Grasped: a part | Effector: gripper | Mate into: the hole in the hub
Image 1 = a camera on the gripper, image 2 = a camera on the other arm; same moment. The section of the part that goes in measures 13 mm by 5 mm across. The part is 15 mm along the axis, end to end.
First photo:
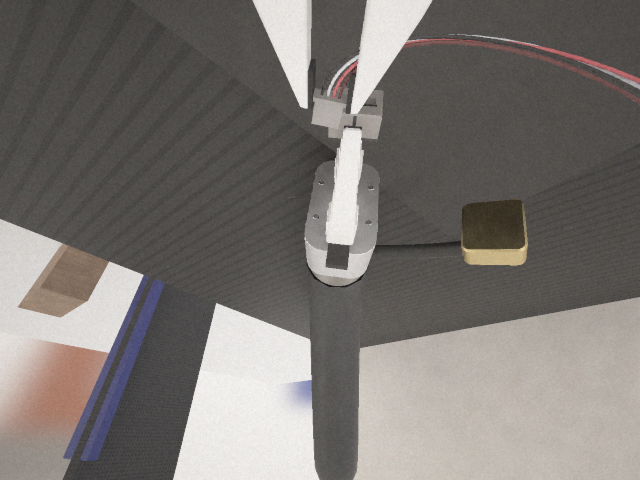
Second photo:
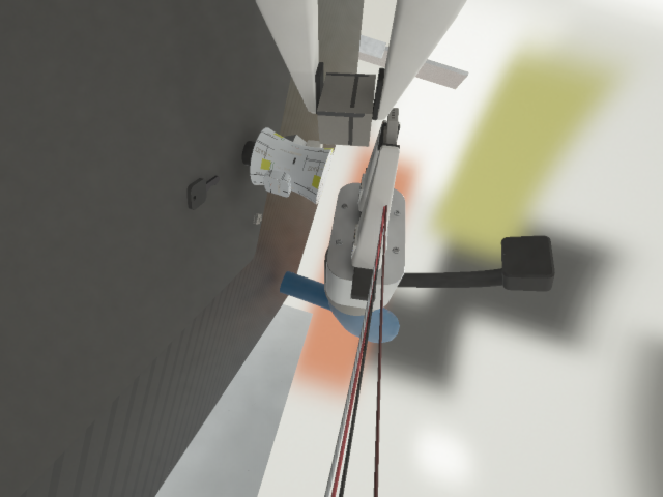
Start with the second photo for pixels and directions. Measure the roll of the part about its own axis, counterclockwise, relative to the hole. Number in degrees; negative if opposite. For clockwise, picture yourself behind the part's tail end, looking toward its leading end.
0
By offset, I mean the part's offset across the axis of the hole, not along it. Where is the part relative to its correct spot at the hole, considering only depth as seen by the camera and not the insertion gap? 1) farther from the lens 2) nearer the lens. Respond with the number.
1
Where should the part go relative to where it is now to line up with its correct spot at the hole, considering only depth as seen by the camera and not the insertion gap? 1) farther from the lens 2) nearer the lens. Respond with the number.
2
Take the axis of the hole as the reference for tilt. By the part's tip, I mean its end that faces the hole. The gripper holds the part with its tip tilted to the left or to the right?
The tip is tilted to the left.
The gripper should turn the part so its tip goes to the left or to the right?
So the tip goes to the right.
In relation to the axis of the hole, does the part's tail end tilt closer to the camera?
Yes
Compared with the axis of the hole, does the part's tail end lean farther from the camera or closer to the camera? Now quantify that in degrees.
9° closer
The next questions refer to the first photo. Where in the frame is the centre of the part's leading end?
(325, 122)
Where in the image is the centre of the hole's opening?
(363, 100)
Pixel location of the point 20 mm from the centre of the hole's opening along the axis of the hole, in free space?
(368, 60)
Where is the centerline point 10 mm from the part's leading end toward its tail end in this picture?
(328, 105)
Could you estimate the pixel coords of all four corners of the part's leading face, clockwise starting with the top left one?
(312, 116), (339, 121), (338, 129), (311, 124)
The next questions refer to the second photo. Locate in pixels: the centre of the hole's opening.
(345, 130)
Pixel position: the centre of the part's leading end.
(393, 113)
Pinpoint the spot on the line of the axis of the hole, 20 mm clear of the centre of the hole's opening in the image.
(344, 164)
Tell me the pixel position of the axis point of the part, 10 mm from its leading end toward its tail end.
(391, 133)
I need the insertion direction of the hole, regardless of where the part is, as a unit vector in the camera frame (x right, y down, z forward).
[-0.03, -0.49, -0.87]
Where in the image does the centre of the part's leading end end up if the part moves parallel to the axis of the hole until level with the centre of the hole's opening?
(393, 109)
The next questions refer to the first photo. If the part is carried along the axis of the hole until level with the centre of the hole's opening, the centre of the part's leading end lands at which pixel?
(325, 126)
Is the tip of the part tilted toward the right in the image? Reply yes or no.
no
